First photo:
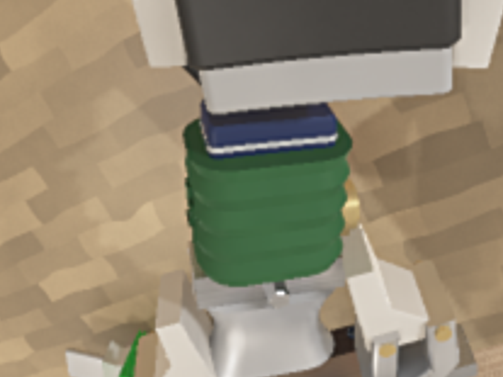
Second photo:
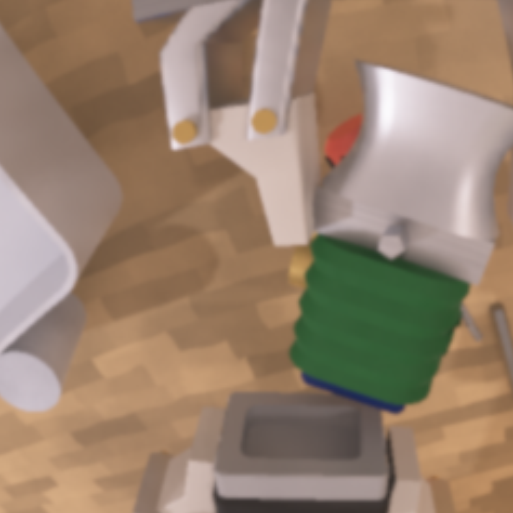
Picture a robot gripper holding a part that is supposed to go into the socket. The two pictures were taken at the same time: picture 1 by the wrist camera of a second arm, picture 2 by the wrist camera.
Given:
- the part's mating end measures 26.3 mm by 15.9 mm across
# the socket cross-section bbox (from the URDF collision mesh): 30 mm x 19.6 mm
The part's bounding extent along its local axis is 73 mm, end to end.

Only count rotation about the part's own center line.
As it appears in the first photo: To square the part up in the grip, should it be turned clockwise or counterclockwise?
clockwise
